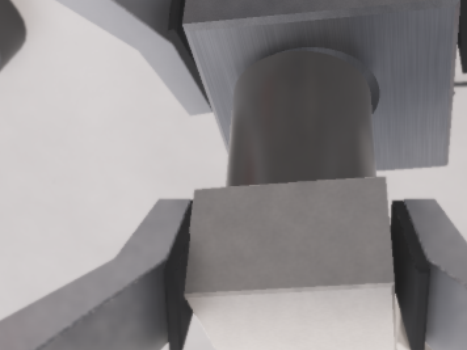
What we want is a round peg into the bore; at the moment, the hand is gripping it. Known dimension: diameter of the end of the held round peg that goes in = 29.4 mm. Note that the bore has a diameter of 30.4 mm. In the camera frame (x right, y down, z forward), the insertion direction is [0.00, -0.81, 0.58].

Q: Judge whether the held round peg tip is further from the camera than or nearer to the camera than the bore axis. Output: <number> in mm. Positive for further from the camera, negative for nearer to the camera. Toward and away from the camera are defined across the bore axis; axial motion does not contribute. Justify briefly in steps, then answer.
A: Tip at [301, 93], bore at [310, 97]
Gap along the axis ≈ 1.0 mm
Pushed straight in, it lands at [301, 90]
Its miss has a component of 7.7 px nearer to the camera
Scale that way ≈ 3.11 px/mm
Offset = 7.7 / 3.11 = 2.5 mm
Final answer: -2.5
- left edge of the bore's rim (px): [241, 98]
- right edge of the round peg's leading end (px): [360, 93]
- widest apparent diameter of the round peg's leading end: 118 px
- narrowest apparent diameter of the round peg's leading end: 80 px
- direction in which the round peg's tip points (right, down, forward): [0.00, -0.81, 0.58]
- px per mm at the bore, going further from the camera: 3.1
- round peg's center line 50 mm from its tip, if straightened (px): [301, 307]
